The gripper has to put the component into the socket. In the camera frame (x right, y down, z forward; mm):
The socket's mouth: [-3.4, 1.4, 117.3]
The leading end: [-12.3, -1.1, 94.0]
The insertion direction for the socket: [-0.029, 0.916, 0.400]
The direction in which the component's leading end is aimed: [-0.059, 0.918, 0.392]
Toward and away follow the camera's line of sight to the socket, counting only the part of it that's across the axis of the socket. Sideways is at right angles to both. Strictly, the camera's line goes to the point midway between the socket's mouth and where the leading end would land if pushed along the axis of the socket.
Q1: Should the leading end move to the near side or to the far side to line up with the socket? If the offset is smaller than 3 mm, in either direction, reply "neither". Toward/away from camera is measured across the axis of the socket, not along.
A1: Far side

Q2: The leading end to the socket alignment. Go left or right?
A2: Right

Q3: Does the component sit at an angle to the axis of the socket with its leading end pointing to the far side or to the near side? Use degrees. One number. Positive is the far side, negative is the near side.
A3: 0

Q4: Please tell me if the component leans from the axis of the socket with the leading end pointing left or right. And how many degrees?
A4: Left, 2 degrees
